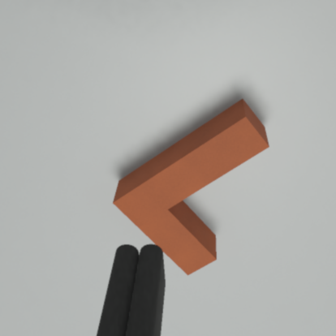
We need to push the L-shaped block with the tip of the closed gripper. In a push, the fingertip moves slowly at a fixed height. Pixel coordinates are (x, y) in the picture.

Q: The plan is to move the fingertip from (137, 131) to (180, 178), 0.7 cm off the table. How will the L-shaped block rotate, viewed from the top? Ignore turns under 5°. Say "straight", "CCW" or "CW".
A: straight
